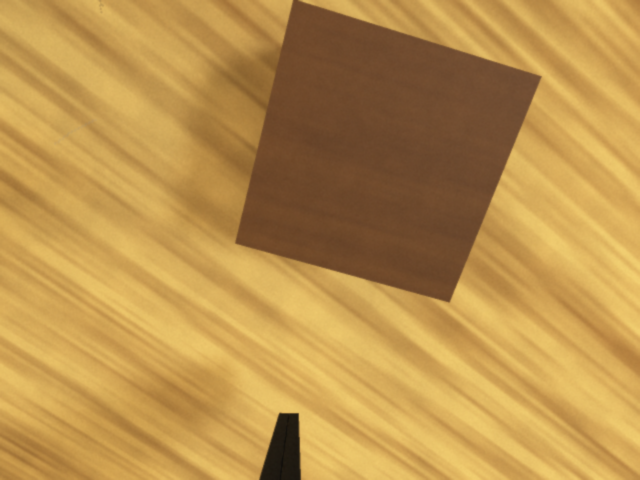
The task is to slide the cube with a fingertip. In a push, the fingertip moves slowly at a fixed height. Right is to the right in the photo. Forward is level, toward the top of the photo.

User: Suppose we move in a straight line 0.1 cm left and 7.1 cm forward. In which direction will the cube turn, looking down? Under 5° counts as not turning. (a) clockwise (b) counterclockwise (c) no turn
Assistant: a

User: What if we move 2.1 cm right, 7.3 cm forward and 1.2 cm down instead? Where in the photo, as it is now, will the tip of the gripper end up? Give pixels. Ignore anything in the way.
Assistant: [370, 157]
